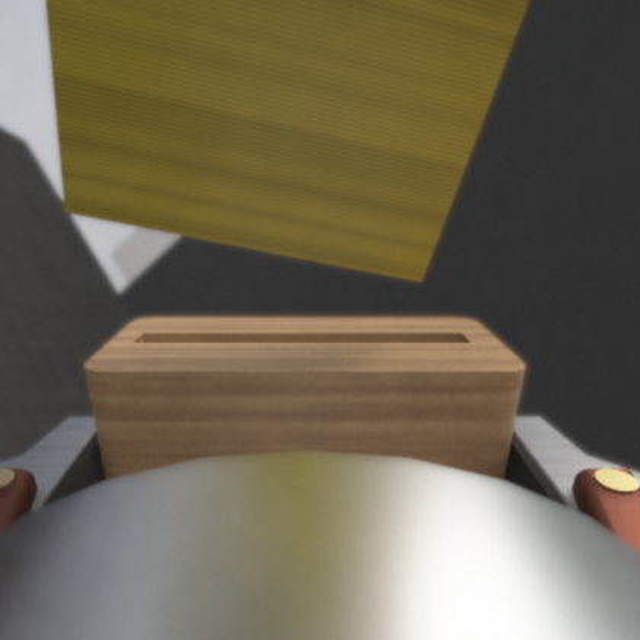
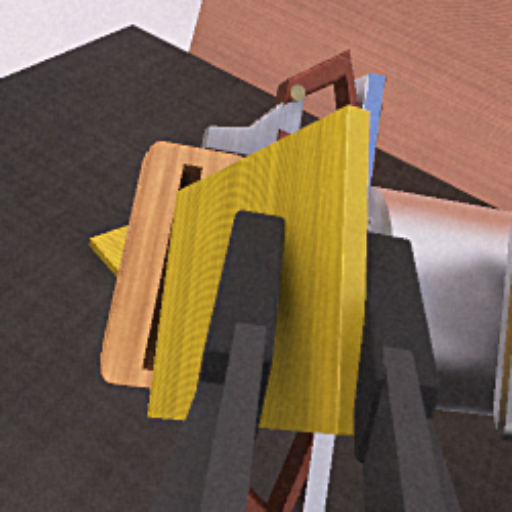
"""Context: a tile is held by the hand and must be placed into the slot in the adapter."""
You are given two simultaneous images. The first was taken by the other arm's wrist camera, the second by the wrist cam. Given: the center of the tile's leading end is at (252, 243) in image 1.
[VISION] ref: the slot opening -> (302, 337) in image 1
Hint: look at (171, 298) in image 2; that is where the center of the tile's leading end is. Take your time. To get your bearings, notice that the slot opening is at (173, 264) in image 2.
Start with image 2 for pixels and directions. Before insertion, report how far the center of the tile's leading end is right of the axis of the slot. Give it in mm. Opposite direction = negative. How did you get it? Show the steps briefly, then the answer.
Tip at (171, 298), slot at (173, 264)
Gap along the axis ≈ 13.8 mm
Pushed straight in, it lands at (167, 293)
Its miss has a component of 4.6 px left
Scale that way ≈ 4.05 px/mm
Offset = 4.6 / 4.05 = 1.1 mm
So: -1.1

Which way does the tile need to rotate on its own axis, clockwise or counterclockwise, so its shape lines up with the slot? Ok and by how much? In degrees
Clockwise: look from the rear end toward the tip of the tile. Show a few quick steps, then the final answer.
Across its tip, its midline runs from (156, 417) to (184, 193)
Matched to the slot, that would run from (153, 417) to (187, 194)
So it's rolled about 2° counterclockwise
So: Clockwise, 2°

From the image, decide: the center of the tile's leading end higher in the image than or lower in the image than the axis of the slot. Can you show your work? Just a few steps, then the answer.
Tip at (171, 298), slot at (173, 264)
Gap along the axis ≈ 13.8 mm
Pushed straight in, it lands at (167, 293)
Its miss has a component of 28.7 px down in the image
Scale that way ≈ 4.17 px/mm
Offset = 28.7 / 4.17 = 6.9 mm
So: Lower

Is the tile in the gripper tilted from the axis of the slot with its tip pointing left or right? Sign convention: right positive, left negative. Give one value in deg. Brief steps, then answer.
Tip at (171, 298)
50 mm back along its center line: (271, 276)
If it were straight, that would be at (193, 327)
The difference has a component of 78.7 px right
At about 5.57 px/mm, that's 78.7 / 5.57 = 14.1 mm
Its rear end leans asin(14.1 / 50) = 16° that way, so its tip points left
So: -16

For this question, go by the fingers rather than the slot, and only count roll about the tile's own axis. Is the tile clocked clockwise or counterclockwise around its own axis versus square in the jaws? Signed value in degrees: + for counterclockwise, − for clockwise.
6

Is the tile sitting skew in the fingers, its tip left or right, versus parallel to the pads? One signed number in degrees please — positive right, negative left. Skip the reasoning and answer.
-24

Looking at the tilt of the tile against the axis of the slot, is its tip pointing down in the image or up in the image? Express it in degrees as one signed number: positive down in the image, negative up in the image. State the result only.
9

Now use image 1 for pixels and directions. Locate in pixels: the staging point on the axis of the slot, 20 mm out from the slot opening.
(301, 196)

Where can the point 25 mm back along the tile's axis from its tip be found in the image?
(283, 29)

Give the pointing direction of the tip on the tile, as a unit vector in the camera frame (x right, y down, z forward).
[-0.20, 0.75, 0.63]

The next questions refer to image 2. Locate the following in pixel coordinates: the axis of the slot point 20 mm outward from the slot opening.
(180, 269)

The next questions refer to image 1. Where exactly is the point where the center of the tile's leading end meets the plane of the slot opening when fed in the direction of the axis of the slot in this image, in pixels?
(256, 337)
